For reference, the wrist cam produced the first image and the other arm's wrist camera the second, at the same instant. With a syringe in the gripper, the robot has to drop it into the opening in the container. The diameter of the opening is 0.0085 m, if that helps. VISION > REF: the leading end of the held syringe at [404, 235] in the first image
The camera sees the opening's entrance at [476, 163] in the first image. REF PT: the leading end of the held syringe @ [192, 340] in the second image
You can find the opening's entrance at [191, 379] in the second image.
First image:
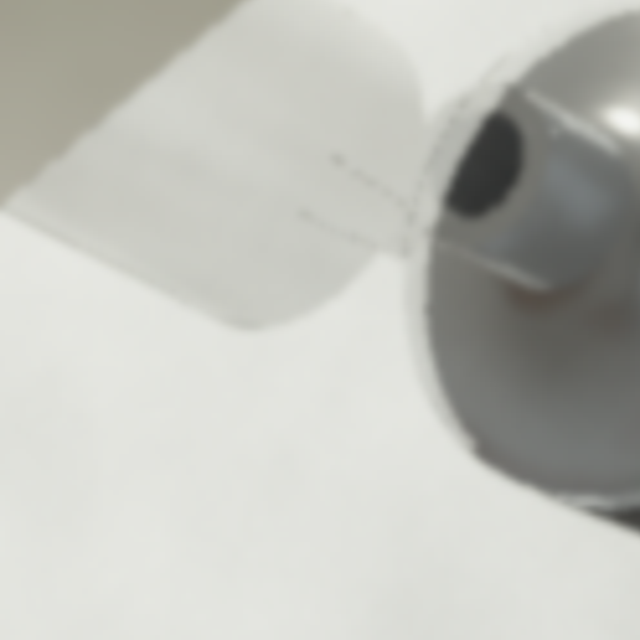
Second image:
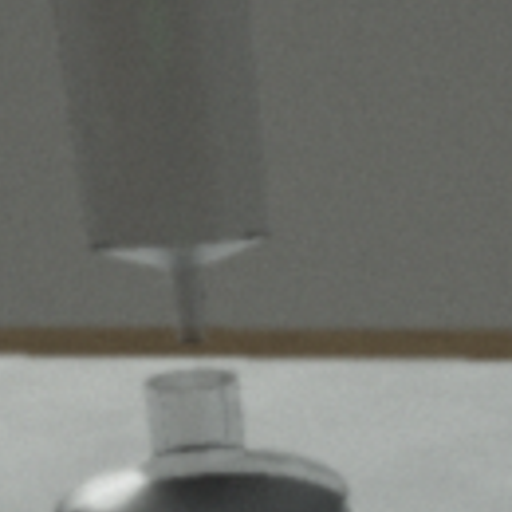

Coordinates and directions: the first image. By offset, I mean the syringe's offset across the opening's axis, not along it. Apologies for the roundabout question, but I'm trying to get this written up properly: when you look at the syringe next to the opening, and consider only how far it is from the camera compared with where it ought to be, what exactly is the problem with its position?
It's too close to the camera
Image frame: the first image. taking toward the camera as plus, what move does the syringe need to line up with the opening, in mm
-3 mm
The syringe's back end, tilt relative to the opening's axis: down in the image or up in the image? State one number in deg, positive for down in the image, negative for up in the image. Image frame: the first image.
-3
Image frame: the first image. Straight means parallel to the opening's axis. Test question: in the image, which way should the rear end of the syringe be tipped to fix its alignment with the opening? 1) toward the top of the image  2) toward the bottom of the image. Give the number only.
2
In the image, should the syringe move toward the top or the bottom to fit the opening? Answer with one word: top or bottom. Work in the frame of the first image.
top
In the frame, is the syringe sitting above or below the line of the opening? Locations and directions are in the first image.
Below
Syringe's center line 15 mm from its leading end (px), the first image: [260, 151]
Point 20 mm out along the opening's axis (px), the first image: [293, 66]
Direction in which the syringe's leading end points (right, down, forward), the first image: [0.72, 0.43, 0.54]
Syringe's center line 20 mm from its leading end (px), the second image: [173, 170]
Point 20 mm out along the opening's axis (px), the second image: [175, 223]
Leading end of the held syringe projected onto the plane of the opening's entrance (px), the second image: [198, 393]
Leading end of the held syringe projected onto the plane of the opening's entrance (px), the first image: [465, 264]
